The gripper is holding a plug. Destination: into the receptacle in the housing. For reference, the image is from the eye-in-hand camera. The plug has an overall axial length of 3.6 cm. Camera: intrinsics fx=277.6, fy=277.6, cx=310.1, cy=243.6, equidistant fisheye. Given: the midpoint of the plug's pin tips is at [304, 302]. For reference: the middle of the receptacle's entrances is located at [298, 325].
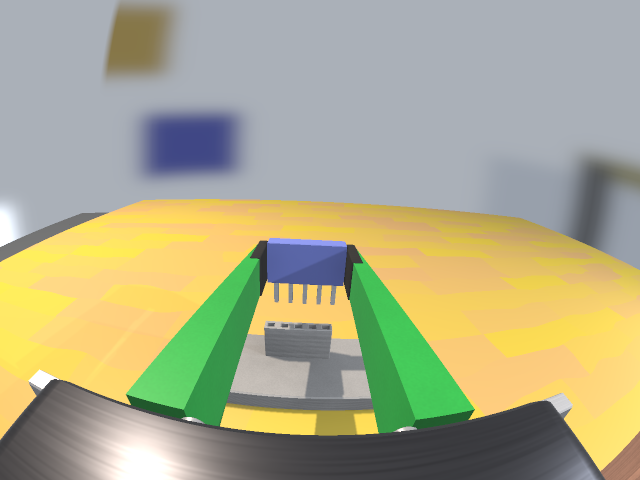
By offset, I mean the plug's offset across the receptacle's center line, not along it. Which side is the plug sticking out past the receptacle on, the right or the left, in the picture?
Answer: right
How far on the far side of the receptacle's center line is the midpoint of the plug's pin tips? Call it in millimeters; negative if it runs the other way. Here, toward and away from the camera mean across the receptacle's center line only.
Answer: 3
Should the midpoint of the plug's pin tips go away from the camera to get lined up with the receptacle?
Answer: no
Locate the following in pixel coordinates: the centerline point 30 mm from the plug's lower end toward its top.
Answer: [306, 253]
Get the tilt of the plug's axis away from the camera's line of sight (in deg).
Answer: 60°
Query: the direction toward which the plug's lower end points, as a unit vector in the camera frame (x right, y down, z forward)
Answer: [-0.05, 0.95, 0.30]
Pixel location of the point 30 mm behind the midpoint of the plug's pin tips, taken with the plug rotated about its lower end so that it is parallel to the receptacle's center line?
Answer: [306, 253]
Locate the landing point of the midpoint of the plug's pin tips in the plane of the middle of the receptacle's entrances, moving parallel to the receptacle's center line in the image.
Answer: [303, 323]
